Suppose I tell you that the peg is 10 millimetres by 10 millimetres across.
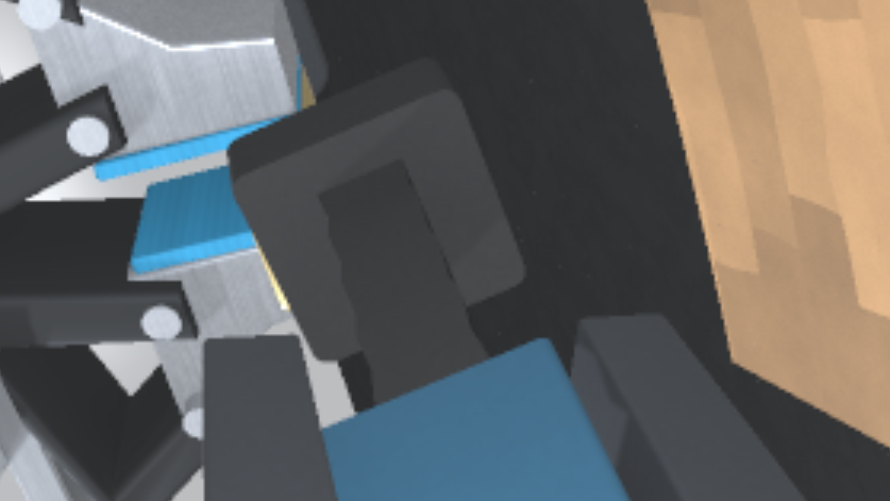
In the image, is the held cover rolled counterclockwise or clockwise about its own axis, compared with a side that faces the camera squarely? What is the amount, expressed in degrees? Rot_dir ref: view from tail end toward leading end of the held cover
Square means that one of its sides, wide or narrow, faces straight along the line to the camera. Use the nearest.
Counterclockwise, 3.4 deg

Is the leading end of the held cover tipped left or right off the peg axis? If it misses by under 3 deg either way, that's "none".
none

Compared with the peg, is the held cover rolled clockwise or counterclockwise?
Counterclockwise

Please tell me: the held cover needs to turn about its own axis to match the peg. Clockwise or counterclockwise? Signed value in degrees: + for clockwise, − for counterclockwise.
4.0

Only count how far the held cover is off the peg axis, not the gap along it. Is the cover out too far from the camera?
No

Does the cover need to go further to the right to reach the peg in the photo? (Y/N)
N

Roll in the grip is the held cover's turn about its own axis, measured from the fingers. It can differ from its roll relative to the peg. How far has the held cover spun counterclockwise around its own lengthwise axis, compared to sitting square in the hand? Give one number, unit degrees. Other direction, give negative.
23.9

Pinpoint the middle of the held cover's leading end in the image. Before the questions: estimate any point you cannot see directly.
(369, 192)

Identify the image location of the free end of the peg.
(316, 259)

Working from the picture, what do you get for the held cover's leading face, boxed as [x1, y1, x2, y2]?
[220, 51, 507, 321]

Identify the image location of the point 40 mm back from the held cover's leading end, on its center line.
(461, 448)

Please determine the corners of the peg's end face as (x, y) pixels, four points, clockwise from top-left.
(261, 238), (344, 208), (370, 280), (290, 309)

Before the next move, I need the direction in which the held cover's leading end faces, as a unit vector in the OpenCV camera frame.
[-0.07, -0.48, 0.88]

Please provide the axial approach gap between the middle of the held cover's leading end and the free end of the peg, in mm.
0.8 mm

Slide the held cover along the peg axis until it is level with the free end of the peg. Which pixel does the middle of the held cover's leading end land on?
(368, 188)

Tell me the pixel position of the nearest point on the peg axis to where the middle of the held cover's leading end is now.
(318, 263)
